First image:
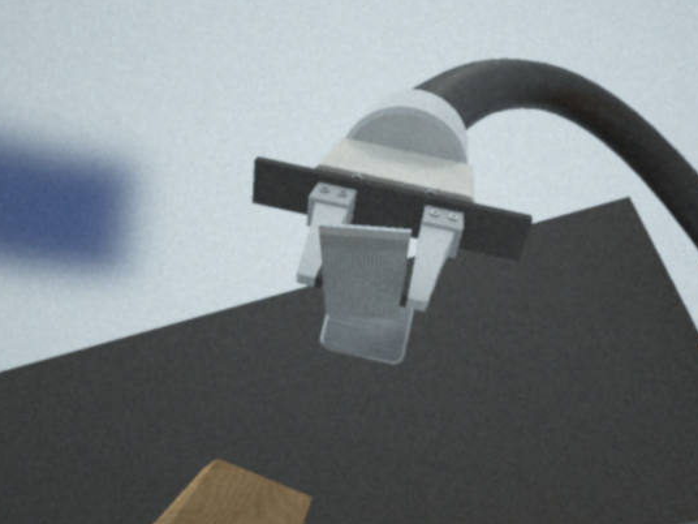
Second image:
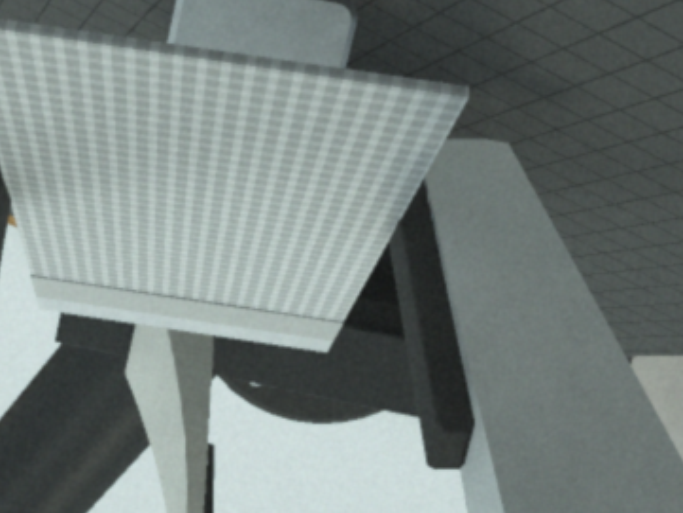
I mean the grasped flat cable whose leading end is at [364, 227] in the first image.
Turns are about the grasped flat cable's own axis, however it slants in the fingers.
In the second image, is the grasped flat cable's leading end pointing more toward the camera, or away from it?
away
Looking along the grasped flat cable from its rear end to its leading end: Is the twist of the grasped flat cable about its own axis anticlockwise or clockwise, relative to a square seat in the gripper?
clockwise
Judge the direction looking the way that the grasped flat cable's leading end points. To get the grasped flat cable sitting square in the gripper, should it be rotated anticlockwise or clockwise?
anticlockwise
